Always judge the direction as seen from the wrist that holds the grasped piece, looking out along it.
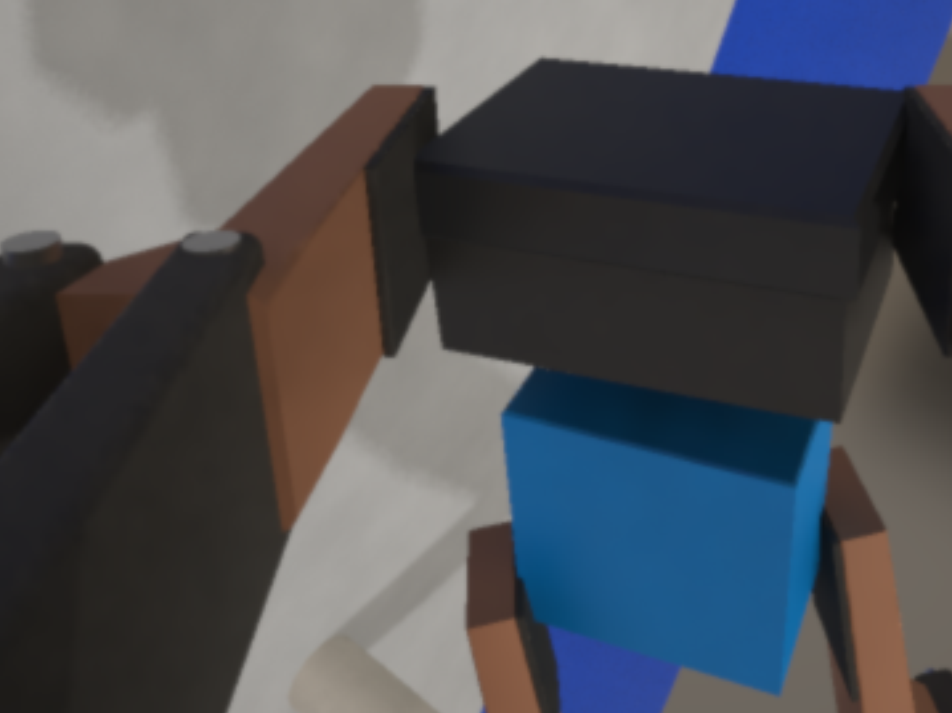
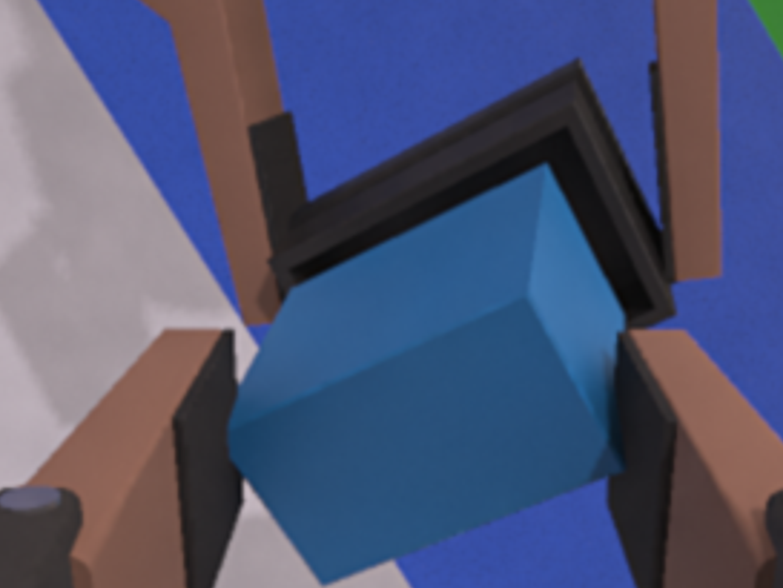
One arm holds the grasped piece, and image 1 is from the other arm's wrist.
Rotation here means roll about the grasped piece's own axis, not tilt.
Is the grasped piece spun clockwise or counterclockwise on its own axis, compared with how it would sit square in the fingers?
counterclockwise
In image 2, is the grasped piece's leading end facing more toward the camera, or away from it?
away
